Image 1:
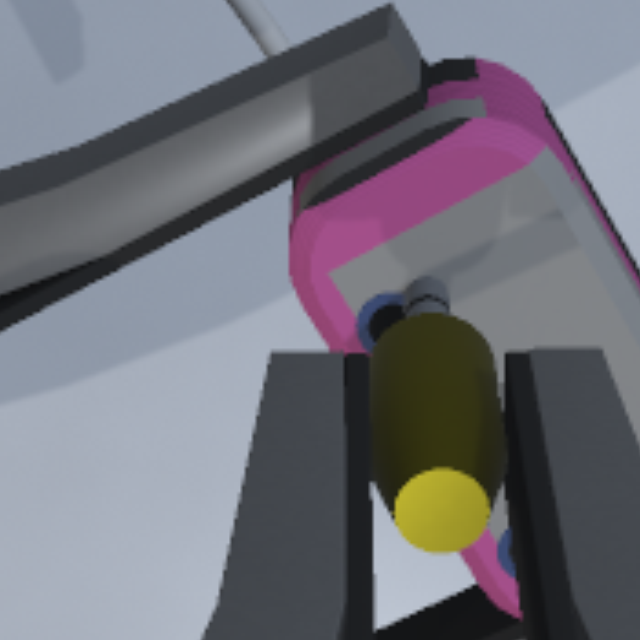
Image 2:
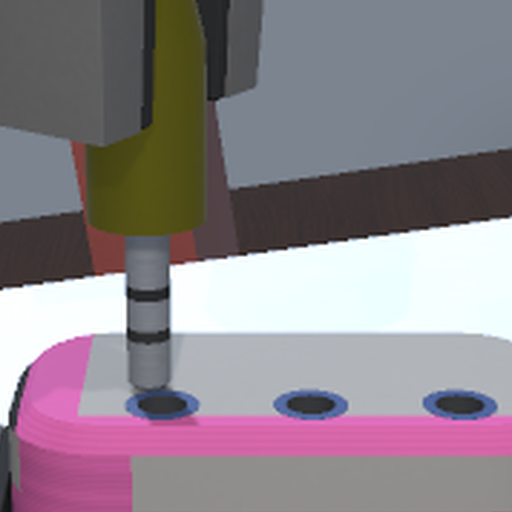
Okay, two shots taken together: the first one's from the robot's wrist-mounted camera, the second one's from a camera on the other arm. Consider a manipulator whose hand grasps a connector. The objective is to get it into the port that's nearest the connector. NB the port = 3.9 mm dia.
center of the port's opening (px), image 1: (392, 326)
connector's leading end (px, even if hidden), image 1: (426, 294)
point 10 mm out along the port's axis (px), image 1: (395, 381)
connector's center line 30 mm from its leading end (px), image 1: (439, 477)
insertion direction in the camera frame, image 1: [-0.01, -0.36, 0.93]
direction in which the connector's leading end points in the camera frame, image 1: [0.00, -0.37, 0.93]
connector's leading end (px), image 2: (149, 385)
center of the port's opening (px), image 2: (162, 404)
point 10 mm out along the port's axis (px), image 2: (160, 283)
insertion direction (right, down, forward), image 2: [0.00, 0.94, 0.34]
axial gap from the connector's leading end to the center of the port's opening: 0.2 mm
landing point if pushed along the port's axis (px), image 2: (149, 387)
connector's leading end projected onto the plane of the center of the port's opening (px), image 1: (426, 293)

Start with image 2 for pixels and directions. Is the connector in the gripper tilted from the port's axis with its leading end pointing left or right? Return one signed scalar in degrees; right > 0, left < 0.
0

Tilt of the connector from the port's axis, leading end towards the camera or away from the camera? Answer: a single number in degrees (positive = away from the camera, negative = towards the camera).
0

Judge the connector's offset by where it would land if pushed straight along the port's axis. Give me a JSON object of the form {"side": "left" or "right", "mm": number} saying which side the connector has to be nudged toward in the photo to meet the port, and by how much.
{"side": "right", "mm": 0.9}

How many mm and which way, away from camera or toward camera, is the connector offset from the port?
3.7 mm away from the camera.

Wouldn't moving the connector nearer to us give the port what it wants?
Yes

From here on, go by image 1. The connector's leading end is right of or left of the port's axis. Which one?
right

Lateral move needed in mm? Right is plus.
-2.8 mm
